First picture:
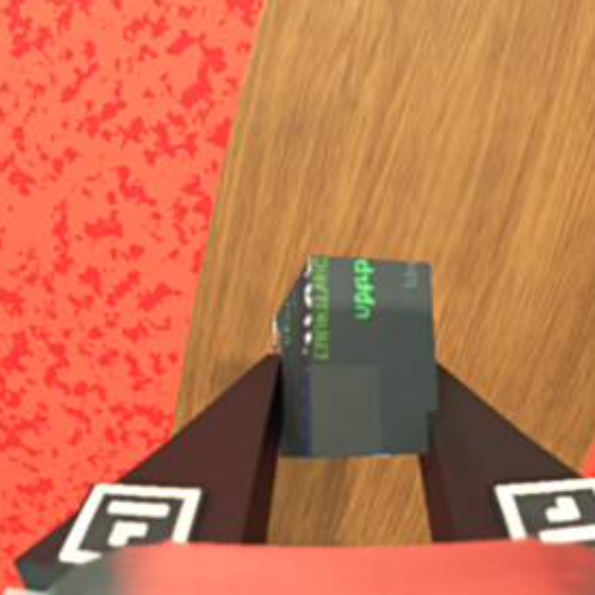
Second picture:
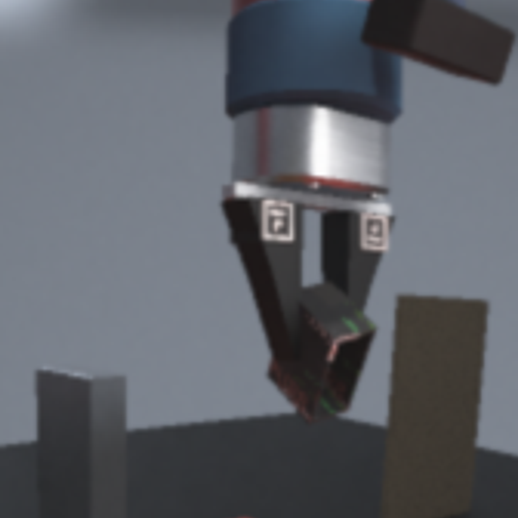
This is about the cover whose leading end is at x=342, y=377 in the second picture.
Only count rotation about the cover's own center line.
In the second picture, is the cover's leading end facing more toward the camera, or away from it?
toward

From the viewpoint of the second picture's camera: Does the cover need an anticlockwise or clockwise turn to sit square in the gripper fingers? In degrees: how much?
14° clockwise

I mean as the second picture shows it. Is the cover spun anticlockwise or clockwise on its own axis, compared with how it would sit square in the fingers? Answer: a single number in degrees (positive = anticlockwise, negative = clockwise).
14

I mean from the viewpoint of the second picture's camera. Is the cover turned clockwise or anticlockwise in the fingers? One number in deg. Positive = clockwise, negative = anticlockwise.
-14
